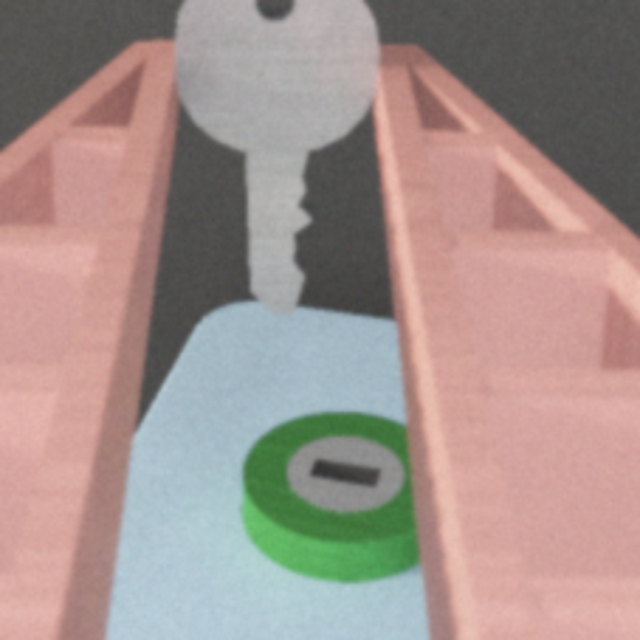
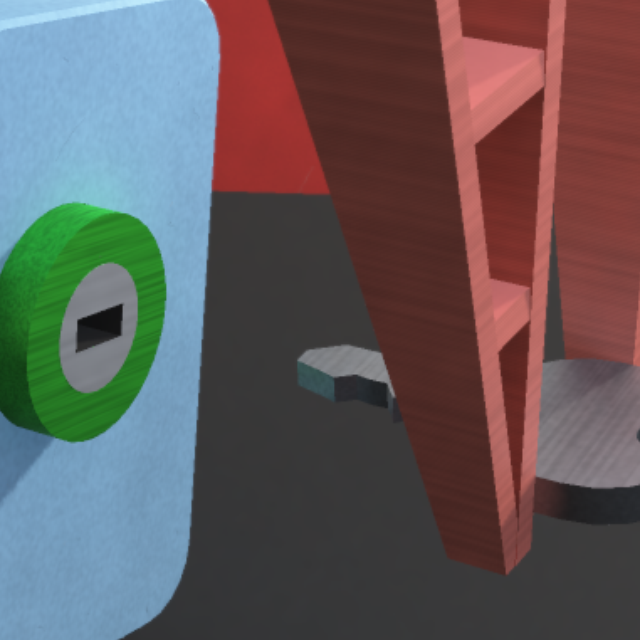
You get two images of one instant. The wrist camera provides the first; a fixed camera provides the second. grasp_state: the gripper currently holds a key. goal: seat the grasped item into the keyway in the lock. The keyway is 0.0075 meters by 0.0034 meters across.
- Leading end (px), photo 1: (284,308)
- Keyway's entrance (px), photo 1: (345,472)
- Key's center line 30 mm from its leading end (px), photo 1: (277,49)
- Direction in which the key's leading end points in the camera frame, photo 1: [0.02, 0.95, 0.32]
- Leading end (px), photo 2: (302,367)
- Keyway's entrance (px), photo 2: (99,327)
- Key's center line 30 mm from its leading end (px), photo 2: (597,439)
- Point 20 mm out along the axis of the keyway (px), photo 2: (274,374)
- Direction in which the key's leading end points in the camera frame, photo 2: [-0.86, -0.18, 0.48]
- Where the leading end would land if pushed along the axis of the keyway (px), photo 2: (143,325)
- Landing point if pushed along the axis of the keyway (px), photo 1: (281,453)
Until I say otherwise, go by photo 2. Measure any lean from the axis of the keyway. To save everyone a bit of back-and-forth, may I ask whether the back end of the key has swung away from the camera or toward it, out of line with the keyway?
Away
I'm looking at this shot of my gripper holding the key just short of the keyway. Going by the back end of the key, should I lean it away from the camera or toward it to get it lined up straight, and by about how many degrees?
Toward the camera, 2°
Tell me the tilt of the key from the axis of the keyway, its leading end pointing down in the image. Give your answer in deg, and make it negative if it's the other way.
1
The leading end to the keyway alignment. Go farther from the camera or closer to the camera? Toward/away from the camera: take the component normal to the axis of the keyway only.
Closer
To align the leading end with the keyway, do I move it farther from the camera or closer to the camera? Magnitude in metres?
Closer, 0.0077 m
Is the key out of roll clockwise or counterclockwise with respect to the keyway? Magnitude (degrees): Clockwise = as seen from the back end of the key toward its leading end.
Counterclockwise, 14 deg
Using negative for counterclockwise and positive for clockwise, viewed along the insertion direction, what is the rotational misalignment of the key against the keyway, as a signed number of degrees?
-14°
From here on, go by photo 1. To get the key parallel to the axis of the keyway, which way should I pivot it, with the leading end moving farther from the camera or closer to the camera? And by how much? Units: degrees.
0 deg
